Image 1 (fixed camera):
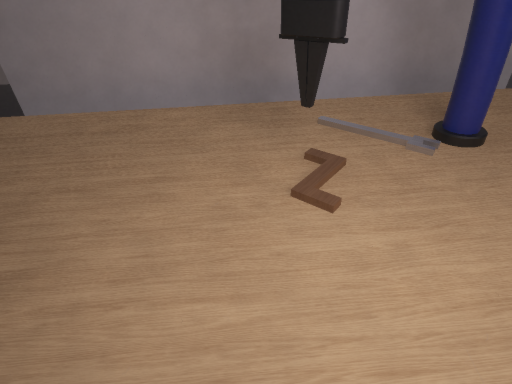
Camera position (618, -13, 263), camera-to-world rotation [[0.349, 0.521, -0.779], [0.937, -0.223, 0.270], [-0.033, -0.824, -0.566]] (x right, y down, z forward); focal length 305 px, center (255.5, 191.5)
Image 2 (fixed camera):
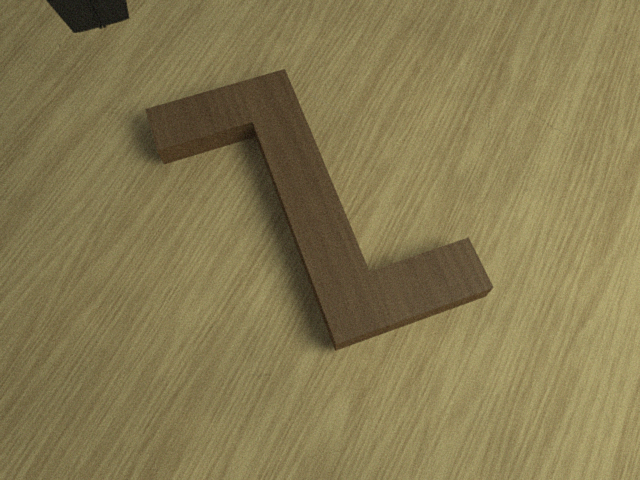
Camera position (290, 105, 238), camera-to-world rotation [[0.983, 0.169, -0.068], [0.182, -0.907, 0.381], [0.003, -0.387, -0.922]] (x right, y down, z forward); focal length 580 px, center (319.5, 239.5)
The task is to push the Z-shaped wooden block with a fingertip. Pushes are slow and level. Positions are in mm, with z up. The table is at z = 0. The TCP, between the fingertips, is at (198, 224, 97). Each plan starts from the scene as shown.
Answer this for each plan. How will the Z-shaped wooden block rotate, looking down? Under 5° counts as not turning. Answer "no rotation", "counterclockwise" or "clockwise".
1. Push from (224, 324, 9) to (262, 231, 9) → no rotation
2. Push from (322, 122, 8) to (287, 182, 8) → no rotation
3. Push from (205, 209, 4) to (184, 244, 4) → clockwise
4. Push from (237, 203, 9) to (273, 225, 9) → no rotation
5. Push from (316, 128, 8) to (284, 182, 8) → no rotation
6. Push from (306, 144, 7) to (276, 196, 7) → no rotation
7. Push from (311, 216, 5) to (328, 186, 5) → clockwise
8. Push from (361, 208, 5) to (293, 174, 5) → clockwise
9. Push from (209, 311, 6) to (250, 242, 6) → no rotation
